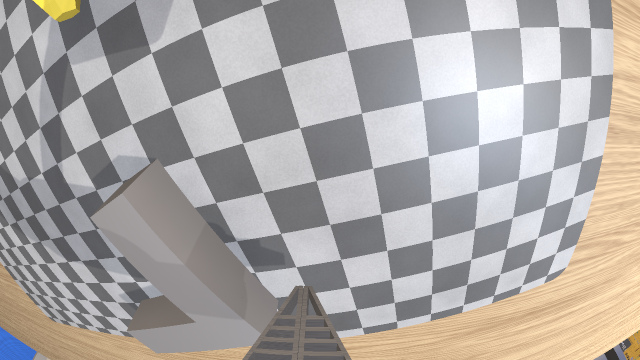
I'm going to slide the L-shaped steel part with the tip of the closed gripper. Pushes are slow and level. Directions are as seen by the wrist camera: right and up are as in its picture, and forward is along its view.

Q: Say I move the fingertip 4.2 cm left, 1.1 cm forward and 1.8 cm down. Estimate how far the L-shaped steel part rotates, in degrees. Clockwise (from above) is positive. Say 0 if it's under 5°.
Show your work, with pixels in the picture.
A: The push goes from (304, 291) to (224, 310).
In the picture, it goes mostly left.
The center of mass is at (186, 296). Projected to the push's height, it's at (183, 303).
The push's line passes below the center of mass.
Pushing left, below the center of mass, turns it clockwise.
Answer: 13

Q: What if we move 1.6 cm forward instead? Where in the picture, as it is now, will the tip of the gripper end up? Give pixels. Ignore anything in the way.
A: (305, 279)

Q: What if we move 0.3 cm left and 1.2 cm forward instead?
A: (299, 281)

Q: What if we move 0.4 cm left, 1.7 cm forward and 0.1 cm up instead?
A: (299, 275)
